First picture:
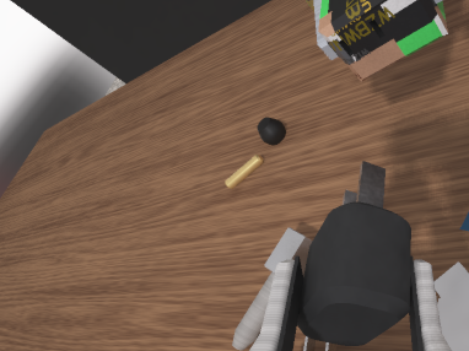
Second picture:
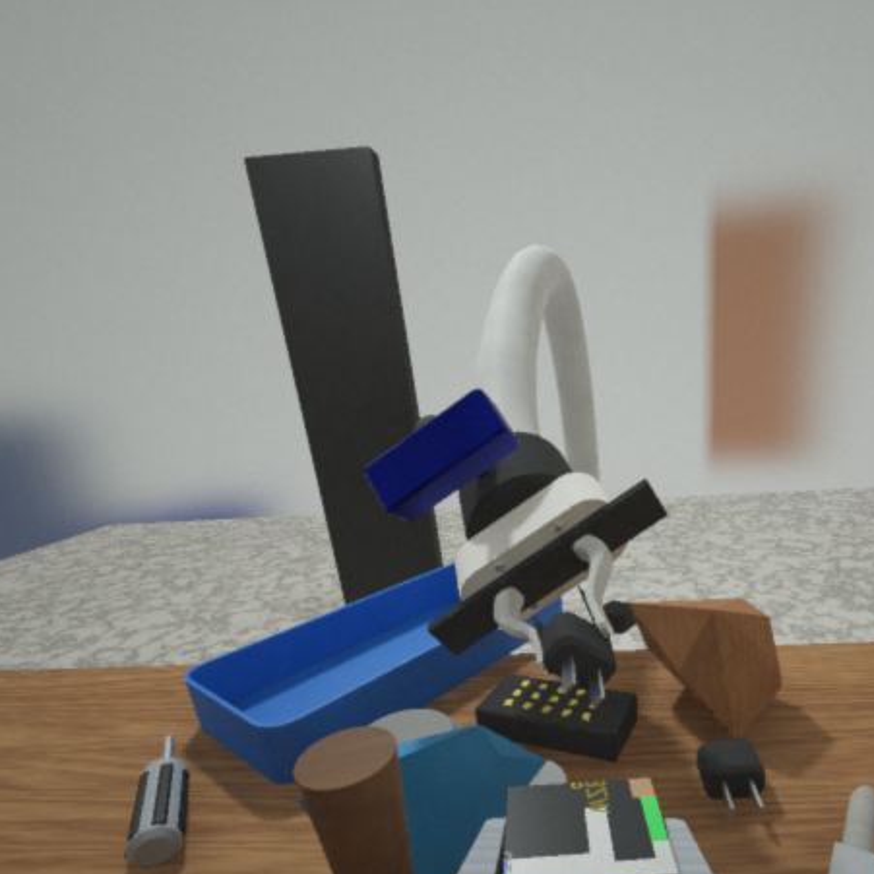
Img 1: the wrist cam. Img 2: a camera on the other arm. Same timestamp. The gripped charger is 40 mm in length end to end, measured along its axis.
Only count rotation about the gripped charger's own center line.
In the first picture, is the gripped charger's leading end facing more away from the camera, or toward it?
Away
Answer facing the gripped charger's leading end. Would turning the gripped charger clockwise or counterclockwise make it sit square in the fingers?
Clockwise
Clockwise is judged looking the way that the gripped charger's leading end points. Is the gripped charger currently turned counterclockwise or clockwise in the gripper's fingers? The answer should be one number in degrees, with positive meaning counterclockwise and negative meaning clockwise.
-23
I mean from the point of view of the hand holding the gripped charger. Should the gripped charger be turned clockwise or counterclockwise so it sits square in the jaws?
Counterclockwise
